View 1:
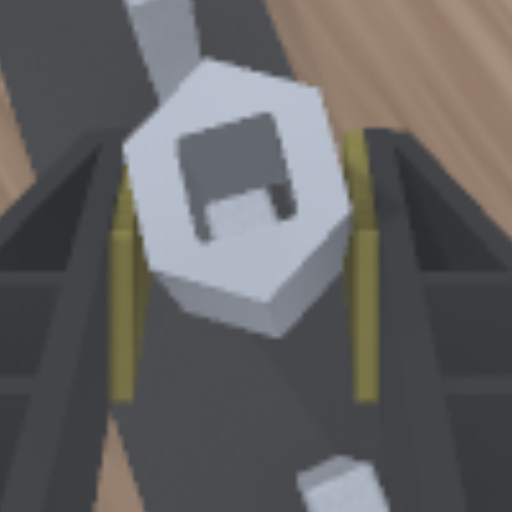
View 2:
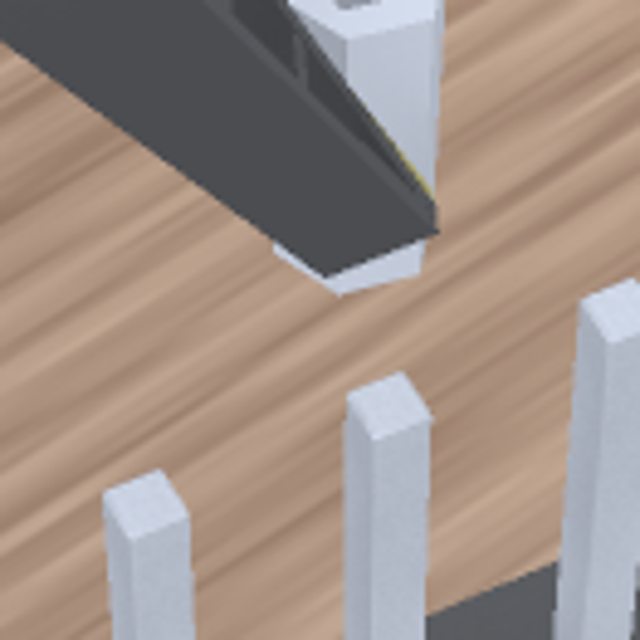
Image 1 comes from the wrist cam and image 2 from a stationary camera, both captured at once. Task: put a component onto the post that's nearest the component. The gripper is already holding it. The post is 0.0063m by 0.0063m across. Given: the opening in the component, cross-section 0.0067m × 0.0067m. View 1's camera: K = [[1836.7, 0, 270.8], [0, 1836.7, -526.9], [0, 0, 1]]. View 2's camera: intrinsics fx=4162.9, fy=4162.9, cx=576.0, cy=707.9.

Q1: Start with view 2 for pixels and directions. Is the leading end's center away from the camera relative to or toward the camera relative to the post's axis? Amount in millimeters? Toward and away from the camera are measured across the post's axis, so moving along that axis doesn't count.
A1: Toward, 1.7 mm
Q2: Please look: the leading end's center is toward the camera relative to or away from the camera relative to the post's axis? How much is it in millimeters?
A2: Toward, 1.7 mm
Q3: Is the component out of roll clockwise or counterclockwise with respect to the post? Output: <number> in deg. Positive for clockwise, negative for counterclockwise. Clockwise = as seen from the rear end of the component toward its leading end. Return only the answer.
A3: 7
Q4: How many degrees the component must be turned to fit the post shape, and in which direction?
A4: 7° counterclockwise
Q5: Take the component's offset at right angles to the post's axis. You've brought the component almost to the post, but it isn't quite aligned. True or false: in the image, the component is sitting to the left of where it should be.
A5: True
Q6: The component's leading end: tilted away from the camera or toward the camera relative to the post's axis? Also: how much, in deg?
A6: Toward, 2 degrees
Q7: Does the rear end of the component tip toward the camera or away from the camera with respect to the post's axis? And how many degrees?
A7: Away, 2 degrees
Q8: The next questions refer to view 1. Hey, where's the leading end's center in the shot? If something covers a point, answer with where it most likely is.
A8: (255, 236)
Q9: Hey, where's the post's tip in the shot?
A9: (243, 222)
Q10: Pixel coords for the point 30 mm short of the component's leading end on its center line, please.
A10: (237, 182)
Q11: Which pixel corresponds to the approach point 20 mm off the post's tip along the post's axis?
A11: (239, 198)
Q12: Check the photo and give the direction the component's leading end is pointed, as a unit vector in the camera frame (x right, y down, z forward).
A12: [0.03, 0.48, 0.87]
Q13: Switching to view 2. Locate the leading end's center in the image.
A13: (353, 233)
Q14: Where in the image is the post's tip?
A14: (388, 402)
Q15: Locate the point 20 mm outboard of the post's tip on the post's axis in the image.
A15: (391, 268)
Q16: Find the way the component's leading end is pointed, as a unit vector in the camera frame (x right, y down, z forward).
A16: [-0.07, 0.58, 0.81]
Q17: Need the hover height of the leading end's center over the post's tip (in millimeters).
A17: 26.9 mm
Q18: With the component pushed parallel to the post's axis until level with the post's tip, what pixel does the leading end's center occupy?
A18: (351, 416)
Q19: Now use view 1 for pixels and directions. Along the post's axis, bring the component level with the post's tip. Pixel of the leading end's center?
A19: (257, 264)
